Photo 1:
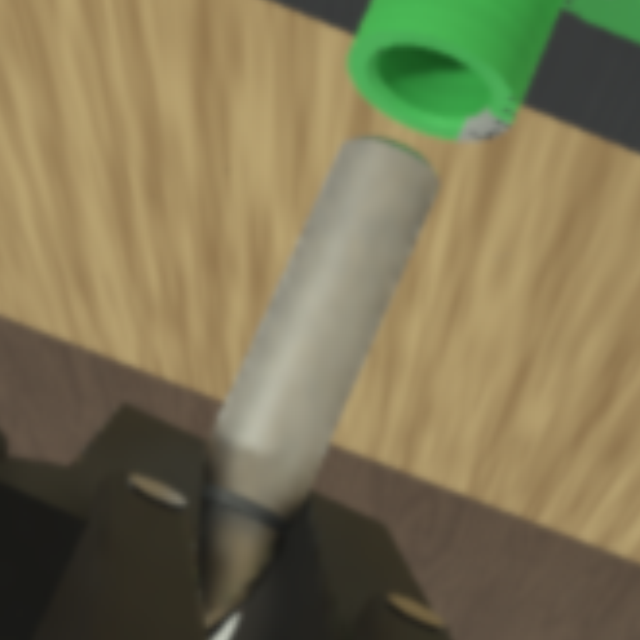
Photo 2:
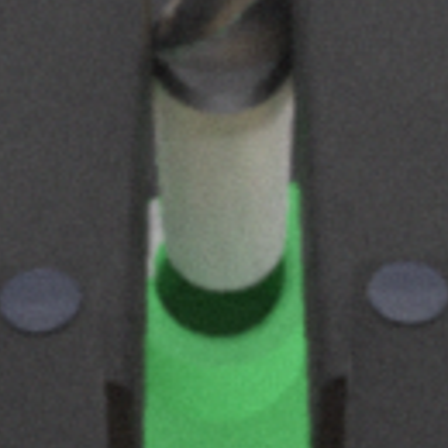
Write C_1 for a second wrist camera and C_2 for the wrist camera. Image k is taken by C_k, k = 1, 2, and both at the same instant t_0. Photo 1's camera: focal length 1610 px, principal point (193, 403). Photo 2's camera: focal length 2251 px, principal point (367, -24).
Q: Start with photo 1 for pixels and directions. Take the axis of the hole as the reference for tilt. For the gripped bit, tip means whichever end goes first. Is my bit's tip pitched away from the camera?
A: No.

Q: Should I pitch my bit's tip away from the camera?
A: Yes.

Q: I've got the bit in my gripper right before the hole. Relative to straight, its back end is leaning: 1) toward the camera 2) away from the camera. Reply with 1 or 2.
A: 2

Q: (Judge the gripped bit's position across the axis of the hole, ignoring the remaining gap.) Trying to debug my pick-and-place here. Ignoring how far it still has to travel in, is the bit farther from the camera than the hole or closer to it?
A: Farther
